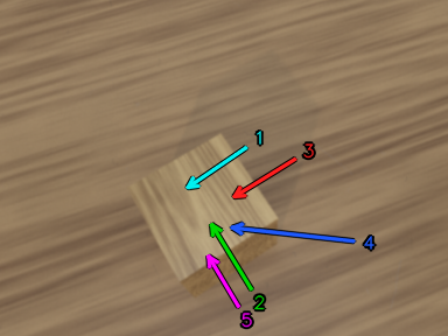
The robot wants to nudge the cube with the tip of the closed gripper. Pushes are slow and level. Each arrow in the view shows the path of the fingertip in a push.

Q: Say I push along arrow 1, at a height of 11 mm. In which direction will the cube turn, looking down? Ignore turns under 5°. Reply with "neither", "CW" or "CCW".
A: CCW
